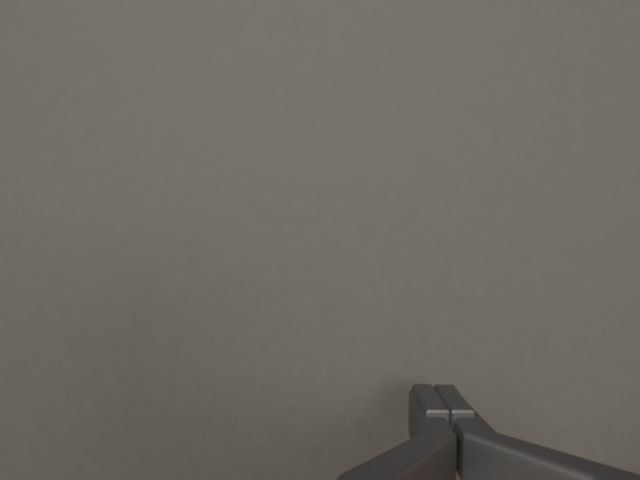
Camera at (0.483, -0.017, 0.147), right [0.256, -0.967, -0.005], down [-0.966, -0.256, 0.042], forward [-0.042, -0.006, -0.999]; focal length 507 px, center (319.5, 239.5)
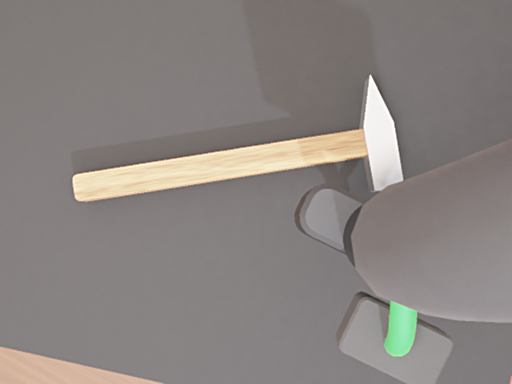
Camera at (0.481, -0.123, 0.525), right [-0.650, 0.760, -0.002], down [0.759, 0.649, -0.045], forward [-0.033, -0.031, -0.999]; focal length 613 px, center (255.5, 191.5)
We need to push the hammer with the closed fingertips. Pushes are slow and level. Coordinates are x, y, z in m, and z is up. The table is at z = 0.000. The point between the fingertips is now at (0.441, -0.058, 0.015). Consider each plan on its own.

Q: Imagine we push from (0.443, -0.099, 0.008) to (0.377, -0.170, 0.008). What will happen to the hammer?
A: It slides, and turns clockwise by about 50° (seen from above).

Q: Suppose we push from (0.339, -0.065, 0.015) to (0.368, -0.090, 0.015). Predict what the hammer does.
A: It slides along with almost no turn.

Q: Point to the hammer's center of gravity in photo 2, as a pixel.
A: (355, 147)

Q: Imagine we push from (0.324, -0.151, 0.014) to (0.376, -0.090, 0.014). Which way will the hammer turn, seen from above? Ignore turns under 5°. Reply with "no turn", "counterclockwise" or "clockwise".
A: clockwise

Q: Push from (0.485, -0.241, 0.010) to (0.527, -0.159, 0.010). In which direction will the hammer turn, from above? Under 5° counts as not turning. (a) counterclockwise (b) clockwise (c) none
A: a

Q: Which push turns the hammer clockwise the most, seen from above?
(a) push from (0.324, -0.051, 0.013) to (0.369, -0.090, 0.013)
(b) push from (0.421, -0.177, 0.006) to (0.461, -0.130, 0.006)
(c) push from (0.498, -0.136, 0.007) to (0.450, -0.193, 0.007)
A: (c)

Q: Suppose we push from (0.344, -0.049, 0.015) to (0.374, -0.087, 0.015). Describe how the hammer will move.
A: It slides along with almost no turn.

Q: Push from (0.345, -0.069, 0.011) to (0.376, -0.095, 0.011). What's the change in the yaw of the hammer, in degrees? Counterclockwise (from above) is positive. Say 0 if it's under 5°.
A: 0
